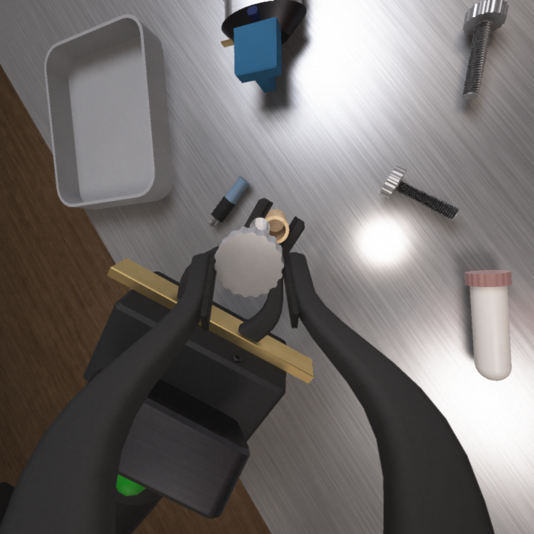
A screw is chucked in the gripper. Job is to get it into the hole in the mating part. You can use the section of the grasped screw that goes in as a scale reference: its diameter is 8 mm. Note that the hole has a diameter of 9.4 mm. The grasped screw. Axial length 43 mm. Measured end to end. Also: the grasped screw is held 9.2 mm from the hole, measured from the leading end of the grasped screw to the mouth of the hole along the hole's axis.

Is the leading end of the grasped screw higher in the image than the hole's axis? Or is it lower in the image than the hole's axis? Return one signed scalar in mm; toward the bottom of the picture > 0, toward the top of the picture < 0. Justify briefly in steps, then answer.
Tip at [260, 226], hole at [274, 230]
Gap along the axis ≈ 9.2 mm
Pushed straight in, it lands at [261, 223]
Its miss has a component of 6.1 px toward the top of the picture
Scale that way ≈ 2.32 px/mm
Offset = 6.1 / 2.32 = 2.6 mm
=> -2.6
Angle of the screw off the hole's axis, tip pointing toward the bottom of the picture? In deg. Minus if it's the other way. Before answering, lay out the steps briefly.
Tip at [260, 226]
30 mm back along its center line: [253, 251]
If it were straight, that would be at [254, 240]
The difference has a component of 10.9 px toward the bottom of the picture
At about 3.18 px/mm, that's 10.9 / 3.18 = 3.4 mm
Its back end leans asin(3.4 / 30) = 7° that way, so its tip points toward the top of the picture
=> -7
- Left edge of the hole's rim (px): [264, 230]
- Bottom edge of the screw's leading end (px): [260, 236]
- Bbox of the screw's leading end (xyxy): [250, 217, 269, 236]
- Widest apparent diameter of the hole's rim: 22 px
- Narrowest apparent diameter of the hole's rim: 21 px
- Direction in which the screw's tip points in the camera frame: [0.05, -0.37, 0.93]
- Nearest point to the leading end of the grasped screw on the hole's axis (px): [274, 233]
